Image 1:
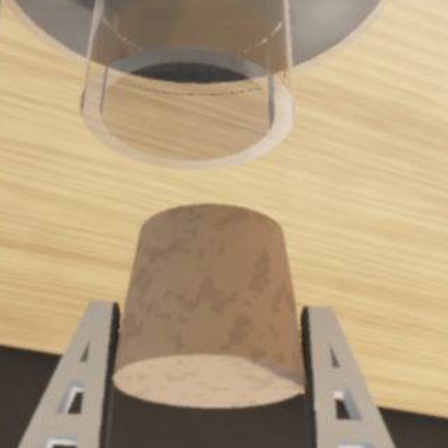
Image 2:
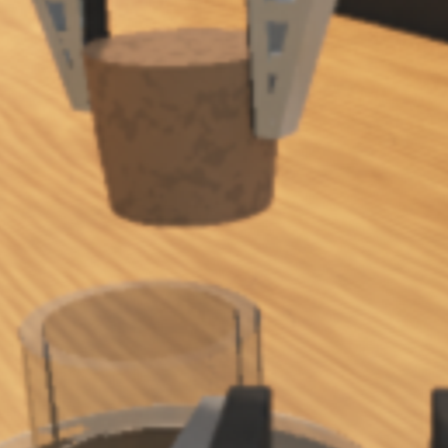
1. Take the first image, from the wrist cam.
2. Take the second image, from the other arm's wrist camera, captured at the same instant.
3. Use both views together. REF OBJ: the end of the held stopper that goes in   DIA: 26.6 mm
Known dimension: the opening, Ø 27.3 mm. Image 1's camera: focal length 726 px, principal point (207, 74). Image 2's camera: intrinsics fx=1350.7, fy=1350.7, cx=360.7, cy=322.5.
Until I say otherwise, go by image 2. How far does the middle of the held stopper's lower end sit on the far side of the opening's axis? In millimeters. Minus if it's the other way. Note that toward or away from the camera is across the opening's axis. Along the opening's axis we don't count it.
16.8
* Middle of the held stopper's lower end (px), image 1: (211, 236)
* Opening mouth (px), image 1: (187, 116)
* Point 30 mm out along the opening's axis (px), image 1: (179, 306)
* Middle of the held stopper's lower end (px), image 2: (192, 202)
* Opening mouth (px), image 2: (141, 321)
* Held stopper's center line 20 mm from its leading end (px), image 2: (184, 68)
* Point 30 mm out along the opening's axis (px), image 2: (124, 109)
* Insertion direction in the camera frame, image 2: [0.01, 0.93, 0.38]
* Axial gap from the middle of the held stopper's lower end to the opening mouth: 11.7 mm
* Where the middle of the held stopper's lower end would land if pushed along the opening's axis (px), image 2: (196, 276)
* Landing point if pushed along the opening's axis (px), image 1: (212, 175)
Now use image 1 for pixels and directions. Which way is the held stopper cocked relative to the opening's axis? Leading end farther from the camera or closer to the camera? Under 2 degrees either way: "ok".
ok
